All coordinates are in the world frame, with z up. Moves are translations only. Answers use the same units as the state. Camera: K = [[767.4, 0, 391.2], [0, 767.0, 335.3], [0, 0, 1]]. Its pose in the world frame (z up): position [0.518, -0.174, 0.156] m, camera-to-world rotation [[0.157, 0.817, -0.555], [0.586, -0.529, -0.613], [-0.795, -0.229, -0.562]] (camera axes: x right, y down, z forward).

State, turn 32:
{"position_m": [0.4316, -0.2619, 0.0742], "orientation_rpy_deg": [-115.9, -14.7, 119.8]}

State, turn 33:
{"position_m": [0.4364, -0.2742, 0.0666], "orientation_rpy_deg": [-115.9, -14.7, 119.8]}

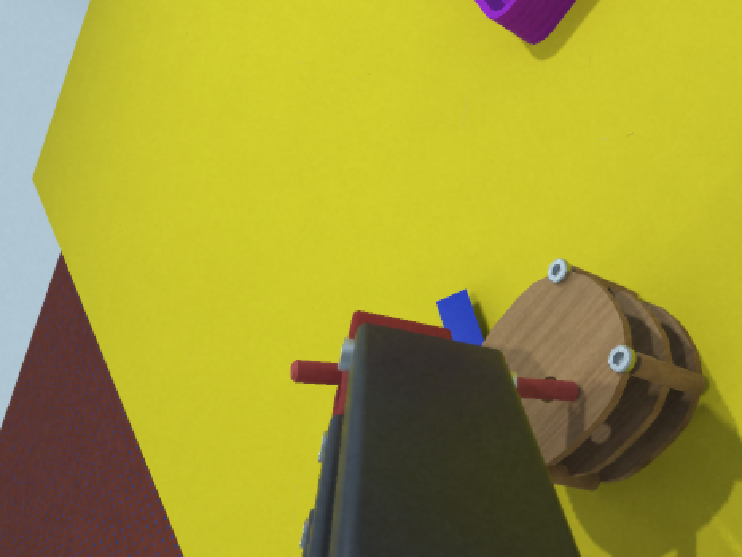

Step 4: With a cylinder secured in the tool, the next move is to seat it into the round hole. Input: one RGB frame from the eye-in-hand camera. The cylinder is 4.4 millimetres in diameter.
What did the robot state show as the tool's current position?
[0.4364, -0.2742, 0.0666]

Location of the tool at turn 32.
[0.4316, -0.2619, 0.0742]

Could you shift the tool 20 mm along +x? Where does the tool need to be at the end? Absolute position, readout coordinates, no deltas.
[0.4564, -0.2742, 0.0666]

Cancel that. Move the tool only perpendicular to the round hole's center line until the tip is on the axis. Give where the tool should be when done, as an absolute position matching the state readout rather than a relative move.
[0.4317, -0.2811, 0.0666]
